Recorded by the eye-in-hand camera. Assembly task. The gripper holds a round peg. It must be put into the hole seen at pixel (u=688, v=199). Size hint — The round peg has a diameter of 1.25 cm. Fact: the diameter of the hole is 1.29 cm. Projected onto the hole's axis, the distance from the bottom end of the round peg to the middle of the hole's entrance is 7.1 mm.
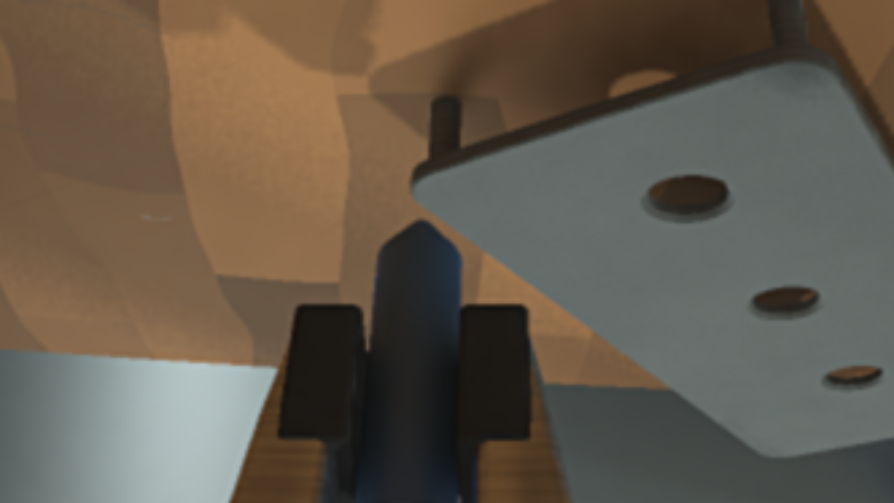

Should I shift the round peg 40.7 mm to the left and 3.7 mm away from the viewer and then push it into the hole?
Not yet. That move goes the wrong way. Swing the round peg's tail end 3° to the left and 19° away from the viewer, pivoting on its tip. Move the round peg 40.7 mm to the right and 3.7 mm away from the viewer. Then guide it straight in.
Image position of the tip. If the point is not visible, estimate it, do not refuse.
[421, 228]
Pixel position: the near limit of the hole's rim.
[692, 178]
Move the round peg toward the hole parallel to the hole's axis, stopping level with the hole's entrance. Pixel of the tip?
[424, 188]
